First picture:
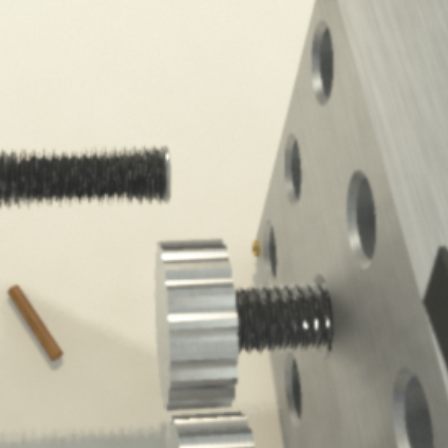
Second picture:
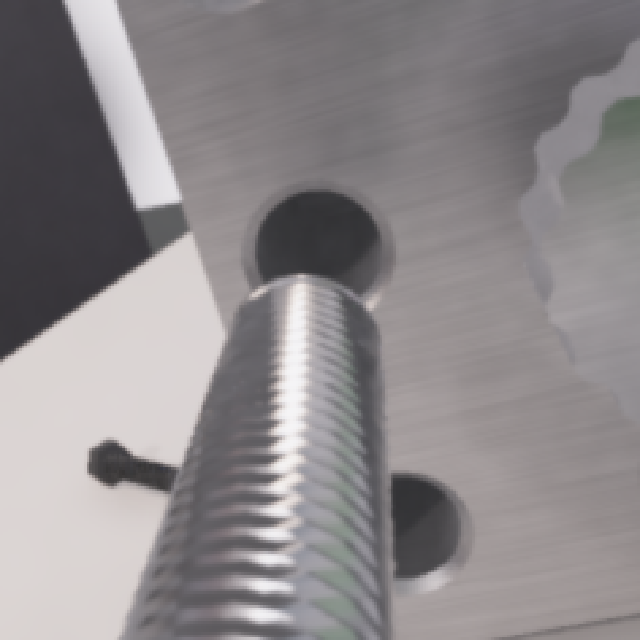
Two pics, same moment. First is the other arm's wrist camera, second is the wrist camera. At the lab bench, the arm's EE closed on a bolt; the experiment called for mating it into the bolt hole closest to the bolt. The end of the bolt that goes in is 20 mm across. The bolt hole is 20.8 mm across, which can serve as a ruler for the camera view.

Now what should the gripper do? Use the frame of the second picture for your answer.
It's lined up and straight, so guide it straight in.
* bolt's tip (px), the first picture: x=168, y=174
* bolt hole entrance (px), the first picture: x=292, y=170
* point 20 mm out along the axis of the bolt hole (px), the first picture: x=232, y=172
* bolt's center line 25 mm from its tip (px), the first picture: x=91, y=176
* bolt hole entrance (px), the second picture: x=317, y=255
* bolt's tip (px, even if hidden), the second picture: x=304, y=347
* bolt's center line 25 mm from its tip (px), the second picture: x=291, y=433
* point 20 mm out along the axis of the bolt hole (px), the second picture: x=311, y=294
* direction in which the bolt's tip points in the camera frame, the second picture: [0.14, -0.33, 0.93]
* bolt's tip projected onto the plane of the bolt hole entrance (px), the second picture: x=317, y=256
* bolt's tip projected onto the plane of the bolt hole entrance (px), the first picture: x=292, y=170
